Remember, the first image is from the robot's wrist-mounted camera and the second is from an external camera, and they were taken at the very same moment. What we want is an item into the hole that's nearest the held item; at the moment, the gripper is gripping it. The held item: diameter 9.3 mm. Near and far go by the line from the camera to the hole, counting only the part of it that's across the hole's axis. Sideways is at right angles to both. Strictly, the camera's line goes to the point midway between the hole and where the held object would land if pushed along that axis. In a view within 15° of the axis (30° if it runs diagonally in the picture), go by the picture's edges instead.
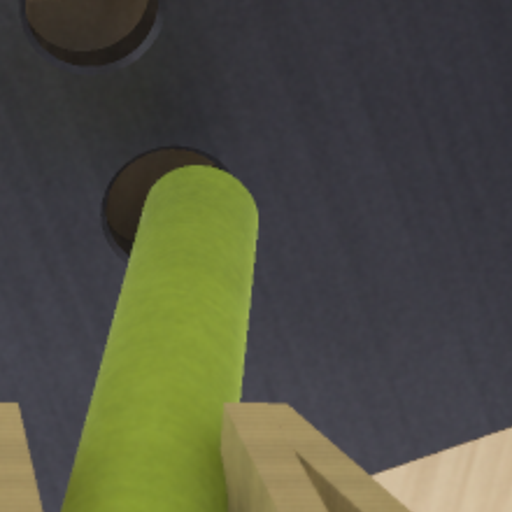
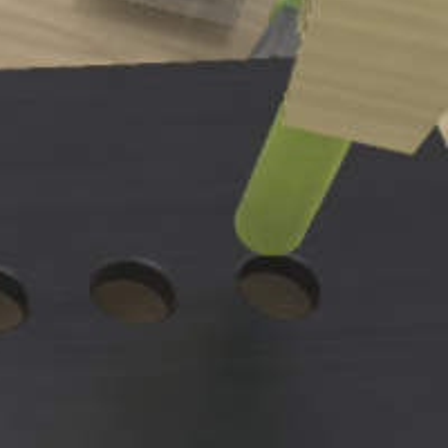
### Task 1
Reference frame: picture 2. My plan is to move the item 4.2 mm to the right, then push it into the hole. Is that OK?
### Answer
Not yet. Swing the item's tail end 15.6° further from the camera, pivoting on its leading end. Then make that move, and slide it straight in.
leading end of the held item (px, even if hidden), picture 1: (201, 212)
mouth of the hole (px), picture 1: (171, 211)
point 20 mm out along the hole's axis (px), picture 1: (219, 316)
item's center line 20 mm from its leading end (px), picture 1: (181, 319)
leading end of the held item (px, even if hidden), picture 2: (267, 228)
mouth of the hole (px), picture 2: (280, 283)
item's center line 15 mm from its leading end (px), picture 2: (291, 177)
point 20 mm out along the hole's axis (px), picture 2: (319, 187)
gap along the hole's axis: 9.6 mm
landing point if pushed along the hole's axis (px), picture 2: (250, 273)
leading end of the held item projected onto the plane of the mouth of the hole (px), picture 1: (179, 168)
